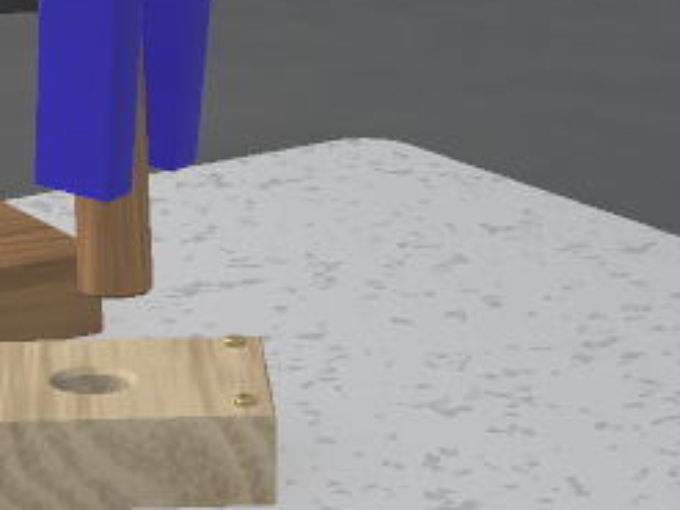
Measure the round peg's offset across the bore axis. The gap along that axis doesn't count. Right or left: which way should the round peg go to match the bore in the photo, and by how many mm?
Left, 5.0 mm
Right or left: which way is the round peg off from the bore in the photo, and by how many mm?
Right, 5.0 mm
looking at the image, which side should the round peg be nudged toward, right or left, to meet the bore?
left
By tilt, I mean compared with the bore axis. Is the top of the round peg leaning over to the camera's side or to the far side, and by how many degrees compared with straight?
To the far side, 6 degrees.
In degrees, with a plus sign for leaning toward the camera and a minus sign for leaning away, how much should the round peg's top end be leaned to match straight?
+6°
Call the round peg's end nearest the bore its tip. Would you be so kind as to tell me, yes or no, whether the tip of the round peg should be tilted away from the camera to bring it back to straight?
Yes
